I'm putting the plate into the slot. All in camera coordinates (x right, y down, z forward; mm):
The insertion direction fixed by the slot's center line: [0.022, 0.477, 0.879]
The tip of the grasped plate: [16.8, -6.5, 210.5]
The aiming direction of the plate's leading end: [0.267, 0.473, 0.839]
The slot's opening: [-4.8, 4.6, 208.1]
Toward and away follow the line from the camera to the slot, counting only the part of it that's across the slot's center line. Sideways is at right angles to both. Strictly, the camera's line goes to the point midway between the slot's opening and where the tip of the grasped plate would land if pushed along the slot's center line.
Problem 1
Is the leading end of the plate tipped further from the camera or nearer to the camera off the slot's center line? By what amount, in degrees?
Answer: Nearer, 1°

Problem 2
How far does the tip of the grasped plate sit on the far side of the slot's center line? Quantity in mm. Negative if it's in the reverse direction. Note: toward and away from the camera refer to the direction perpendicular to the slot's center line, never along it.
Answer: 11.3

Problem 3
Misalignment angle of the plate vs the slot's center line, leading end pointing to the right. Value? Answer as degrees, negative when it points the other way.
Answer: 14

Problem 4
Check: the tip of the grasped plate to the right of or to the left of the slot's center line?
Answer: Right
